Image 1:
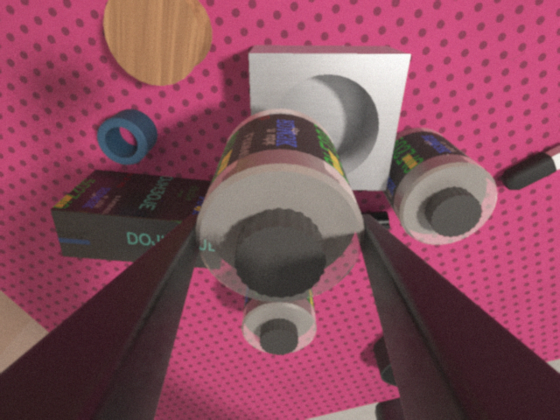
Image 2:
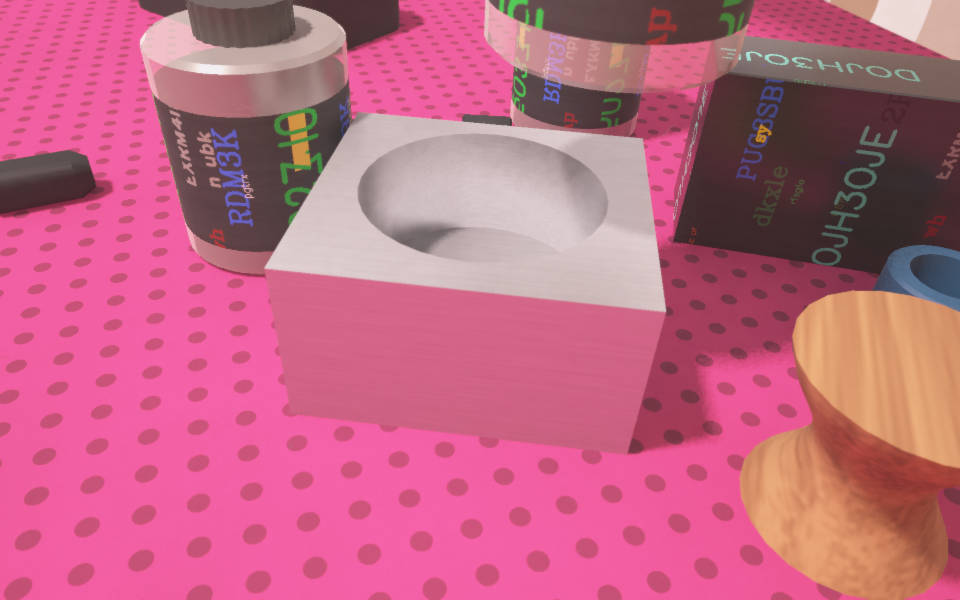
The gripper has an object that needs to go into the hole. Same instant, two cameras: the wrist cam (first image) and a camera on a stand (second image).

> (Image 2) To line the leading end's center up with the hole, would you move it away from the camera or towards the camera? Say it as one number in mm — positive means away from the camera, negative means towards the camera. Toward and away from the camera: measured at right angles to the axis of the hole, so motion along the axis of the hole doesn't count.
-6.1
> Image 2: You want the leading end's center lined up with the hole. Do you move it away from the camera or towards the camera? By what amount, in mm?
towards, 6.1 mm
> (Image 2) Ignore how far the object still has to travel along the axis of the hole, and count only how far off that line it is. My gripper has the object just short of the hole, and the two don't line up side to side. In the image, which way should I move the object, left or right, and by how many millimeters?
Left, 30.4 mm
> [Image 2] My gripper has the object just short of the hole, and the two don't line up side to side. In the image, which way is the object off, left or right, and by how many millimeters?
Right, 30.4 mm
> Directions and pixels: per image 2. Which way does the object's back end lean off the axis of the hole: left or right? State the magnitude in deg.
0 degrees
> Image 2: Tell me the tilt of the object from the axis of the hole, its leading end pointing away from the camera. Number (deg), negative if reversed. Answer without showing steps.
0
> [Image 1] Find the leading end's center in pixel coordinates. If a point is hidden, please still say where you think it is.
(280, 164)
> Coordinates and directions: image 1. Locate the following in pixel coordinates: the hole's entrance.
(324, 131)
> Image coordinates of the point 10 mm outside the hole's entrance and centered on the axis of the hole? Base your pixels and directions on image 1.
(326, 136)
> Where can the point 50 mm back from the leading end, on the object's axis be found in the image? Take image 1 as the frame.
(280, 207)
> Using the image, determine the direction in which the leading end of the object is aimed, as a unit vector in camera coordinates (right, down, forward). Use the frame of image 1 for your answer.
[0.00, -0.51, 0.86]
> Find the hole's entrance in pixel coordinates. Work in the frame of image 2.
(483, 189)
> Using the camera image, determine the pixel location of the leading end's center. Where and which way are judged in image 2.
(608, 45)
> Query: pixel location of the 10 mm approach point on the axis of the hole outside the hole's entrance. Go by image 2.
(485, 159)
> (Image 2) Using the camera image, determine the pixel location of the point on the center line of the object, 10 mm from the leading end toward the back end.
(614, 6)
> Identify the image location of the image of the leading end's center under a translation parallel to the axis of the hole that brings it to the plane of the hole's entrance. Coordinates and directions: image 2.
(585, 189)
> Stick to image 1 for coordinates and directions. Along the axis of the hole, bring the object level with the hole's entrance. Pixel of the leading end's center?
(280, 140)
